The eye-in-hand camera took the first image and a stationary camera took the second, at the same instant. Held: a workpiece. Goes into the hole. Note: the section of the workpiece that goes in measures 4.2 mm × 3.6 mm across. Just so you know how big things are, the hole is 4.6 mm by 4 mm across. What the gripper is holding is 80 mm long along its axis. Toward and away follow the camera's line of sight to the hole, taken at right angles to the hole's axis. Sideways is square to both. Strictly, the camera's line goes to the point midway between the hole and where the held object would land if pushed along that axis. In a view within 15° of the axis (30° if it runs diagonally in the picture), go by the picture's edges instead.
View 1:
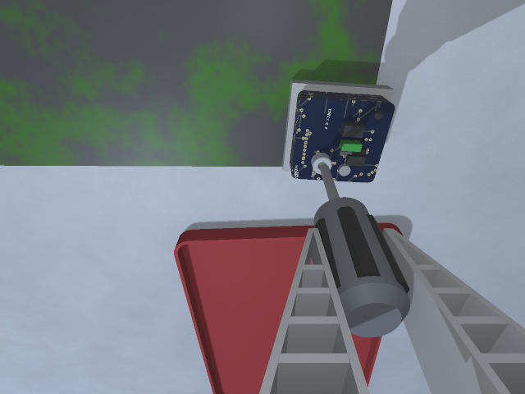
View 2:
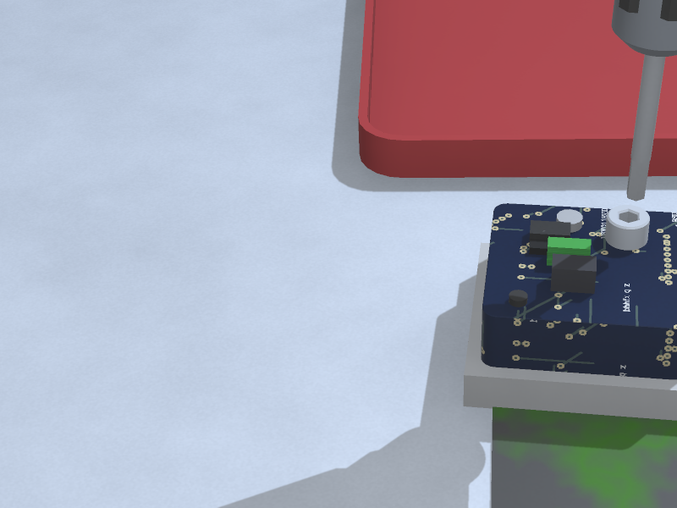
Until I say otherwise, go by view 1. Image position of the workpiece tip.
(324,167)

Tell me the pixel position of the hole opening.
(322,166)

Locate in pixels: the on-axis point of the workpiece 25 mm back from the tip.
(333,195)

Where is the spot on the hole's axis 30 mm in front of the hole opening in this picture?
(334,199)

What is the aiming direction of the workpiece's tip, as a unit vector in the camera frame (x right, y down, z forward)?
[0.03, -0.52, 0.86]

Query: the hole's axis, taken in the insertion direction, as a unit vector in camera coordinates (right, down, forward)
[0.00, -0.53, 0.85]

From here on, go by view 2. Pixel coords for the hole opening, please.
(628,215)

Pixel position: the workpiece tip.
(635,196)

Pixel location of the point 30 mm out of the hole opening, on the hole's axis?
(640,97)

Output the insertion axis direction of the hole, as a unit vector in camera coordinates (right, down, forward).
[0.04, 0.81, 0.59]

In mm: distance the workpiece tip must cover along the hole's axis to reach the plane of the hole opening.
7.1 mm

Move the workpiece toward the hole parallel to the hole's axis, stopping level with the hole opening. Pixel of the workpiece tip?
(632,223)

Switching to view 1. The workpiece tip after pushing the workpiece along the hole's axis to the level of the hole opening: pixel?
(321,160)

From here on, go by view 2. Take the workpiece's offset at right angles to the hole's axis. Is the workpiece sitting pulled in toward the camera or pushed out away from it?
Pulled in toward the camera, 2.8 mm.

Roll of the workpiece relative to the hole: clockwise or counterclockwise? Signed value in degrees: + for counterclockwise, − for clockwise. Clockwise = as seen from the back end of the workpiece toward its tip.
4

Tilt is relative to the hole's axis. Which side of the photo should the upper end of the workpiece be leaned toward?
The left.
